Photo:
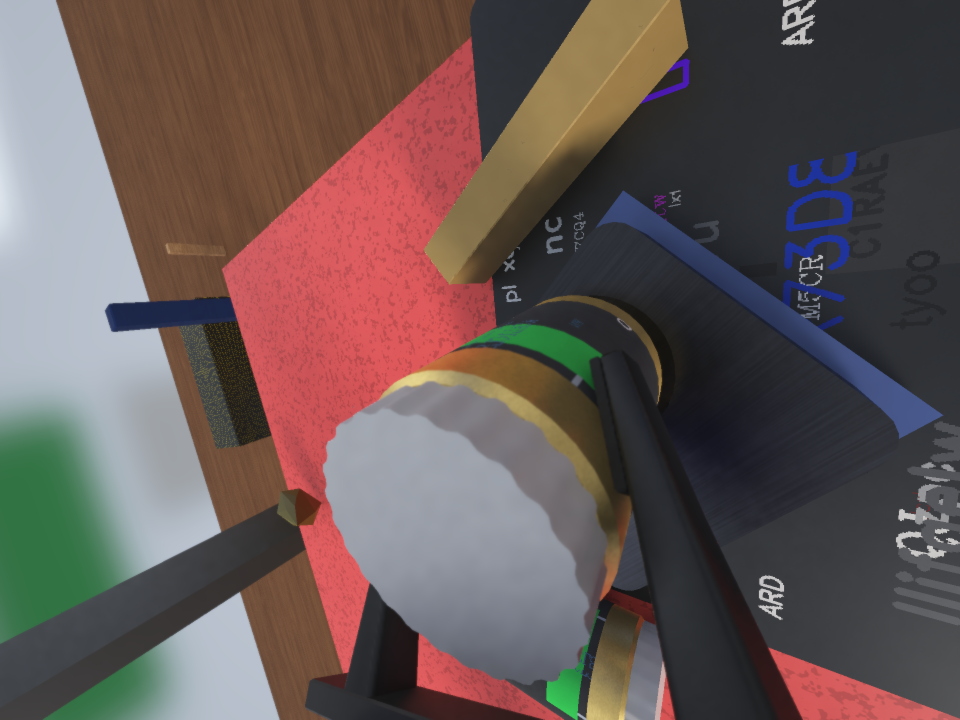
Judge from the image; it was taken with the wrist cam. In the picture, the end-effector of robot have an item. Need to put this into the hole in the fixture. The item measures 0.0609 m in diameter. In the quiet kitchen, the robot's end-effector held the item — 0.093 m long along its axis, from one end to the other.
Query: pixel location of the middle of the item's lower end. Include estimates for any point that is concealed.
(575, 371)

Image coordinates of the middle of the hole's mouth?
(590, 371)

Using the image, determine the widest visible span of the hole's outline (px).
155 px

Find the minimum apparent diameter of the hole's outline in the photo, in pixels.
142 px

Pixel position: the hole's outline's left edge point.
(523, 361)

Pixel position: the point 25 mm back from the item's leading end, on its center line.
(554, 398)

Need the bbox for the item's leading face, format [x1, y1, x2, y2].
[510, 299, 655, 436]

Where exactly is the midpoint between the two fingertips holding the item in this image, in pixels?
(494, 407)

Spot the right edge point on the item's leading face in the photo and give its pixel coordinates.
(655, 381)

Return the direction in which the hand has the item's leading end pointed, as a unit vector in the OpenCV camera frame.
[0.50, -0.33, 0.80]

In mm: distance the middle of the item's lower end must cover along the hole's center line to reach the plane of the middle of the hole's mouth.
11.2 mm

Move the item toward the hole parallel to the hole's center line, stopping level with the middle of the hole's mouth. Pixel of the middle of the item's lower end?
(585, 365)

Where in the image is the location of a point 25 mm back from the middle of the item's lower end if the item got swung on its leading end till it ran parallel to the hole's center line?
(550, 387)

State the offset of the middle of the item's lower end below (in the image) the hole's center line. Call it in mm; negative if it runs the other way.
-1.9

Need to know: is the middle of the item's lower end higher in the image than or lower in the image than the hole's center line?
Higher

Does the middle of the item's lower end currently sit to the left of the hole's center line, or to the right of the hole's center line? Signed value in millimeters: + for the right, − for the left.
-2.5

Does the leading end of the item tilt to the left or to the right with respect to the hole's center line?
Left

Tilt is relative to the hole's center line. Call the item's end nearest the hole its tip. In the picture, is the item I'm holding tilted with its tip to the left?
Yes

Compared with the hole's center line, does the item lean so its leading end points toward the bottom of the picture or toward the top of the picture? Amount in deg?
Up, 8 degrees

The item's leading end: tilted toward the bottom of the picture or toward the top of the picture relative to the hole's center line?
Up

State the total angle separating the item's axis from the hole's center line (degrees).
9 degrees
